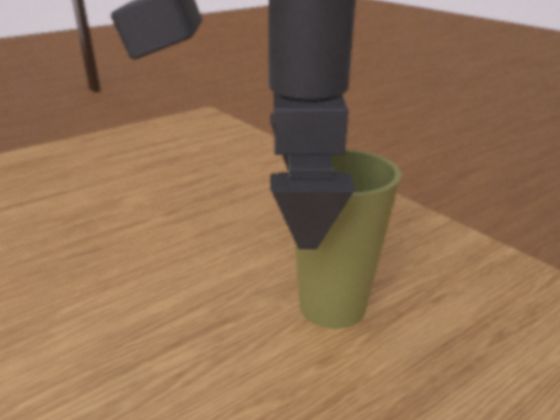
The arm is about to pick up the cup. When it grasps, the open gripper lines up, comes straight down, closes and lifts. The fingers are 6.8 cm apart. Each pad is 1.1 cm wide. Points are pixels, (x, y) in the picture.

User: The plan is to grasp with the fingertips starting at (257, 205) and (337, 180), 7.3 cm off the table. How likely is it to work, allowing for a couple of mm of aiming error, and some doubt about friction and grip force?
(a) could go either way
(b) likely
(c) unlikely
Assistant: c
